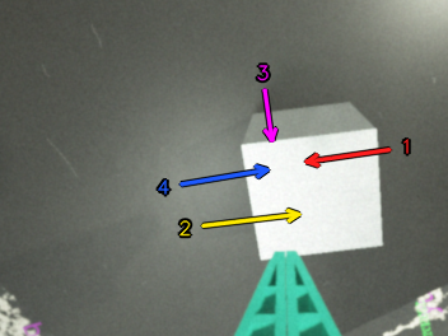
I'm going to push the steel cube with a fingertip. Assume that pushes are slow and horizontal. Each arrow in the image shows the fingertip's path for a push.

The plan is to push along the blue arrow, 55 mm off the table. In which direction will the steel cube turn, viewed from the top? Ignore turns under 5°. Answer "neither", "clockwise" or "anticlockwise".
clockwise
